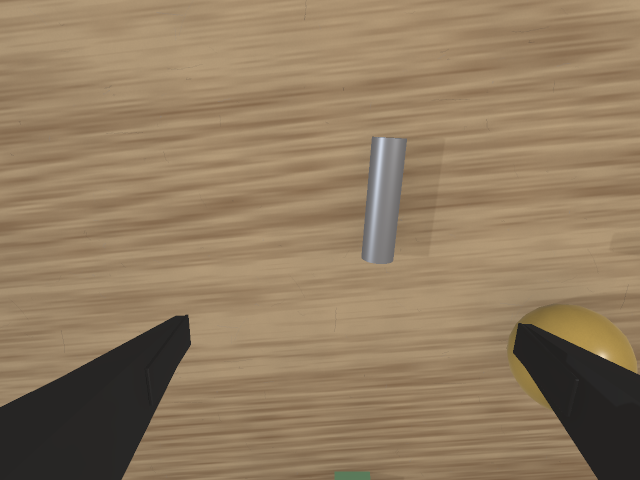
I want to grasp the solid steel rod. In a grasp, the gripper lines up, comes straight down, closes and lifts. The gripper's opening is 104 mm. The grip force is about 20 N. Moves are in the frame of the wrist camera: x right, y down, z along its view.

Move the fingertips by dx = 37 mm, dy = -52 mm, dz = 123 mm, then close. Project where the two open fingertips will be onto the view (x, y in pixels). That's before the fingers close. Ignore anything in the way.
(312, 204) and (473, 208)

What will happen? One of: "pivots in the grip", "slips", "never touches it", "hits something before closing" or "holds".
holds

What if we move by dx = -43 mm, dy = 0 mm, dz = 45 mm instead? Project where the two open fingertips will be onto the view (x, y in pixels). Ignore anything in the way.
(128, 305) and (364, 311)

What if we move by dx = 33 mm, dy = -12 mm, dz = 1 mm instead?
(291, 293) and (616, 300)
